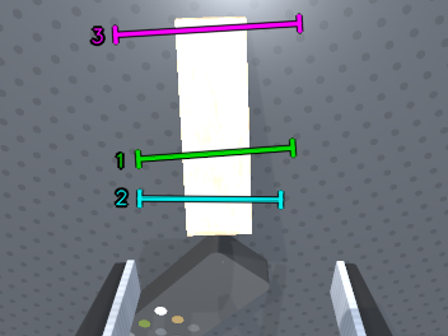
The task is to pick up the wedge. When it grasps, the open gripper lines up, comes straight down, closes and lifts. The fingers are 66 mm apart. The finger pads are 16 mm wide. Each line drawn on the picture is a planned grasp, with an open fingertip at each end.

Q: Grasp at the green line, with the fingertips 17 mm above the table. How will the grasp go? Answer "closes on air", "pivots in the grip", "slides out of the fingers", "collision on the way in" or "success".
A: success
